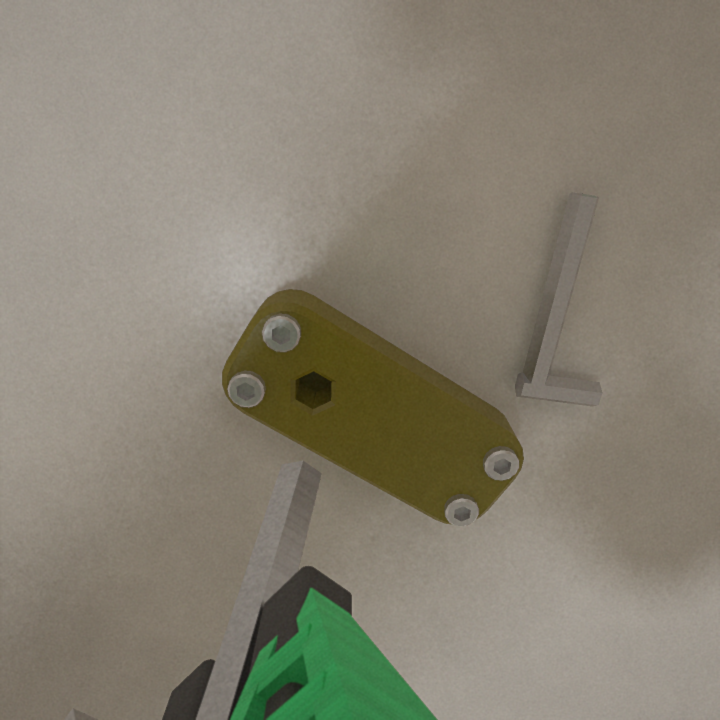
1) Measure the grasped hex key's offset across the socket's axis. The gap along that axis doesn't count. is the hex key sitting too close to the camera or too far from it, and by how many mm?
too far from the camera, 6 mm

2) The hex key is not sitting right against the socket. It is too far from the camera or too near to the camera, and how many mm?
Too far from the camera, by 6 mm.

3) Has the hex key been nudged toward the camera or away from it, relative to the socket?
Away from it

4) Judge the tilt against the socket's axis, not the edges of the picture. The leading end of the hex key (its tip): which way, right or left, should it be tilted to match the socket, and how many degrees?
Left, 4°

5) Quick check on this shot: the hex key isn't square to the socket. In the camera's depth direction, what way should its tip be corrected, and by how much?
Away from the camera, 14°

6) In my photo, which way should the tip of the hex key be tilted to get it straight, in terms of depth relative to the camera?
Away from the camera

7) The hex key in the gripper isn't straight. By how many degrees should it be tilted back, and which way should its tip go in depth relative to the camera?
14°, tip away from the camera

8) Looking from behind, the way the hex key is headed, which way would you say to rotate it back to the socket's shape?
Counterclockwise.

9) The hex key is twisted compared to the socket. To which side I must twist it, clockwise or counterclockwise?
Counterclockwise
